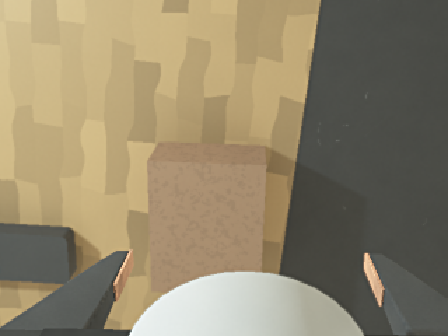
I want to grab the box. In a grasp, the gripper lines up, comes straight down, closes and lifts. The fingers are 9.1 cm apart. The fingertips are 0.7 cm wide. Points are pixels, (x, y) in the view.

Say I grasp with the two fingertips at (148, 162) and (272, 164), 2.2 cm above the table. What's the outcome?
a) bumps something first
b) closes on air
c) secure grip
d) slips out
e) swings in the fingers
c
